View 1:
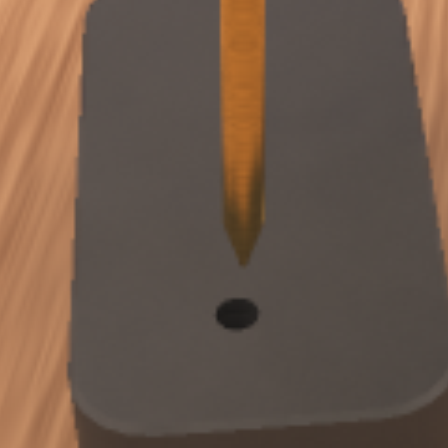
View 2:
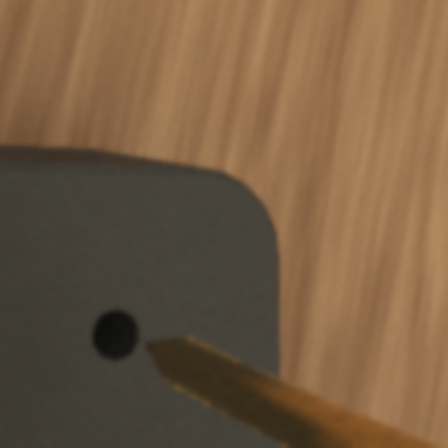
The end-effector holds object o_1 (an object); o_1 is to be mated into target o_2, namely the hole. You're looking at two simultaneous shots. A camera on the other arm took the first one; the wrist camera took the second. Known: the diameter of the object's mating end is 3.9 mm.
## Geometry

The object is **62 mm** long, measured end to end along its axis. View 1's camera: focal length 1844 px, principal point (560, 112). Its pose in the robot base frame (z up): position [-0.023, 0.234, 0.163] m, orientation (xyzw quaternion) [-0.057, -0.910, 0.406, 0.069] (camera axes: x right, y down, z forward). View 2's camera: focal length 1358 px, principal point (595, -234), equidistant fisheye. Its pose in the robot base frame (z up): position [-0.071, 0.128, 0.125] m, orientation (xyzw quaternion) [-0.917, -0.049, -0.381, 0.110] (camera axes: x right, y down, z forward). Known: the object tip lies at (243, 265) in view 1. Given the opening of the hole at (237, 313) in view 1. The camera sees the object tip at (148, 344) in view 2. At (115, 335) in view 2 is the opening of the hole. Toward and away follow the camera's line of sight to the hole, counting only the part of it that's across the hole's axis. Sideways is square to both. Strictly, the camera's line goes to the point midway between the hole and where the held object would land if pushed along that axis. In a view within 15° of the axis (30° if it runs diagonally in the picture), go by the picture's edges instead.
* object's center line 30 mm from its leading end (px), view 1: (242, 18)
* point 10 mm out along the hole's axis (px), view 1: (233, 244)
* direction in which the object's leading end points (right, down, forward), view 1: [-0.11, 0.77, 0.63]
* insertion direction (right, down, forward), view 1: [-0.08, 0.75, 0.66]
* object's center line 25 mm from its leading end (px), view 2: (321, 429)
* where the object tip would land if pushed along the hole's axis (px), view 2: (106, 327)
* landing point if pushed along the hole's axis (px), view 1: (246, 318)

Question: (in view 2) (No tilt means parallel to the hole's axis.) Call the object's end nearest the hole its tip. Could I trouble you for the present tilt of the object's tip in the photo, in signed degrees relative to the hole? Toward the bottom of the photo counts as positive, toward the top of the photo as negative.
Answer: -2°

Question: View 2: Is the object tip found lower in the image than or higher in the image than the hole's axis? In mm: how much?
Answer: higher, 0.3 mm

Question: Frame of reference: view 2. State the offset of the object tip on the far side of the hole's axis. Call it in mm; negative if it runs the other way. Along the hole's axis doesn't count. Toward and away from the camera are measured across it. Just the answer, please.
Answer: -1.1
